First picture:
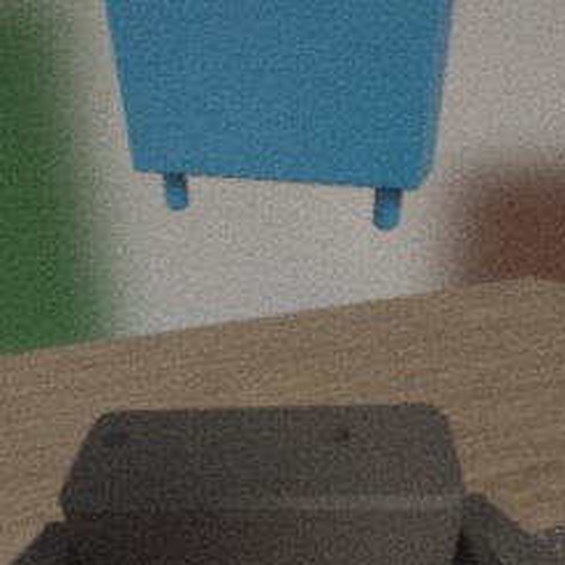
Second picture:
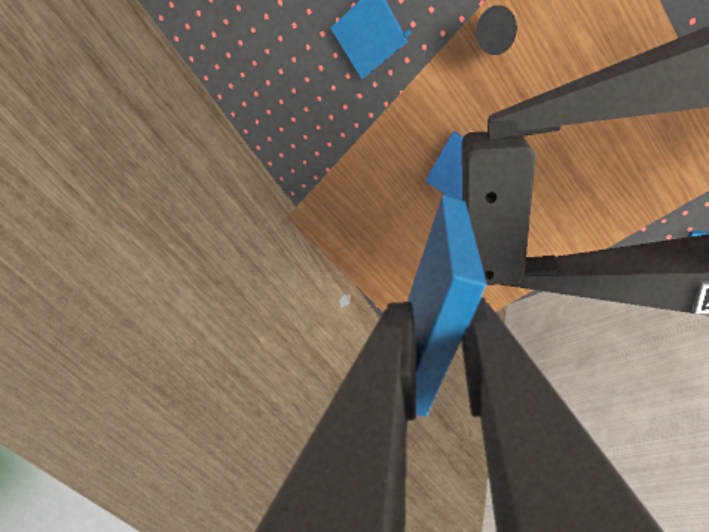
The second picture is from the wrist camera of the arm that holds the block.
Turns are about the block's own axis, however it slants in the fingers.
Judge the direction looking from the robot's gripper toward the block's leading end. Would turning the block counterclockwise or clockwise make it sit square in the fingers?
counterclockwise
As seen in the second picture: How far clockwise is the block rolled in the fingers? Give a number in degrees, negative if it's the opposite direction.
21
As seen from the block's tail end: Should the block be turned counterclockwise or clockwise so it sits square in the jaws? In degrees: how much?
21° counterclockwise
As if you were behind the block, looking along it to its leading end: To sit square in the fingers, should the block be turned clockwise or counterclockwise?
counterclockwise
